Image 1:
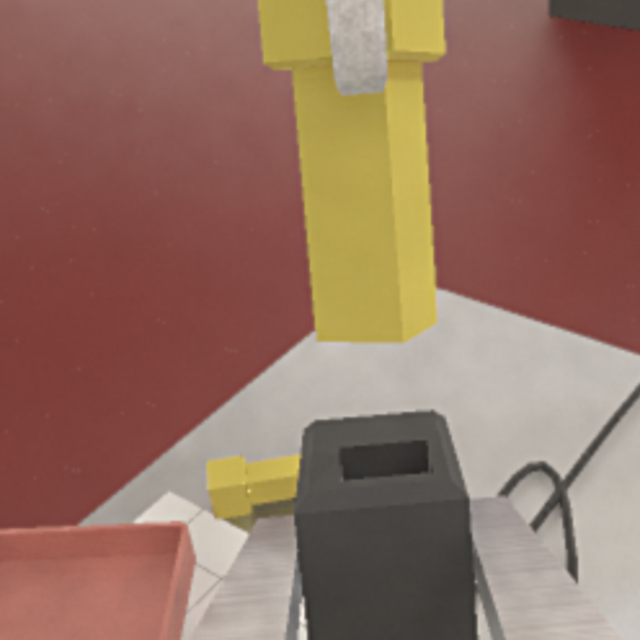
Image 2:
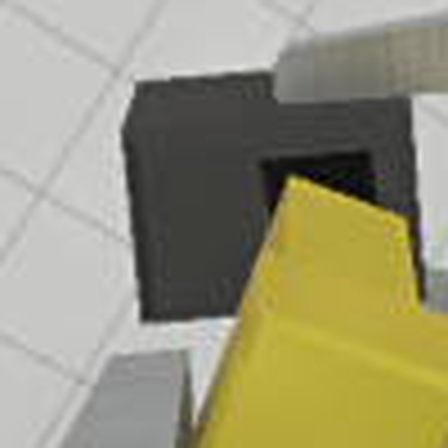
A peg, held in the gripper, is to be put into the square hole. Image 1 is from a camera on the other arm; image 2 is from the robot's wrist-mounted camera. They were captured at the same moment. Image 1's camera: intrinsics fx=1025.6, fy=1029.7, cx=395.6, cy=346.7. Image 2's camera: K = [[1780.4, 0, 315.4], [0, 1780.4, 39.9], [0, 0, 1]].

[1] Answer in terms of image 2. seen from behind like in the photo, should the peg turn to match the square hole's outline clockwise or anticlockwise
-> anticlockwise
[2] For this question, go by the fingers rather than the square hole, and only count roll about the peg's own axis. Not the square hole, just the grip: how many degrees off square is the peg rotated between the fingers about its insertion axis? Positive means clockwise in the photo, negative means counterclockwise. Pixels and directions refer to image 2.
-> 26°
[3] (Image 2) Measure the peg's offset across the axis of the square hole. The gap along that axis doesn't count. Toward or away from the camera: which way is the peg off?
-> Toward the camera
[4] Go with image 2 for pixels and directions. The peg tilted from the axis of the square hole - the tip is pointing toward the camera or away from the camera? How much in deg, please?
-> 0 degrees
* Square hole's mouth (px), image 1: (384,459)
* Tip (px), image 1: (378,332)
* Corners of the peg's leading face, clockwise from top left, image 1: (316,341), (356,321), (437,323), (403,343)
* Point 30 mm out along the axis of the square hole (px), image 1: (368,268)
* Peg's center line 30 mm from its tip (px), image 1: (362,127)
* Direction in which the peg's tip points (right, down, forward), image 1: [0.07, 0.97, 0.22]
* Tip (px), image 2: (326,252)
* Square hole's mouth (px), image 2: (321,209)
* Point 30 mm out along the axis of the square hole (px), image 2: (330,286)
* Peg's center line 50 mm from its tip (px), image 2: (324,425)
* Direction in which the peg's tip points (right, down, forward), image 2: [0.01, -0.18, 0.98]
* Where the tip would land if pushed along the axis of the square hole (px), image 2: (320,204)
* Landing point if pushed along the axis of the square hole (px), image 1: (389,458)
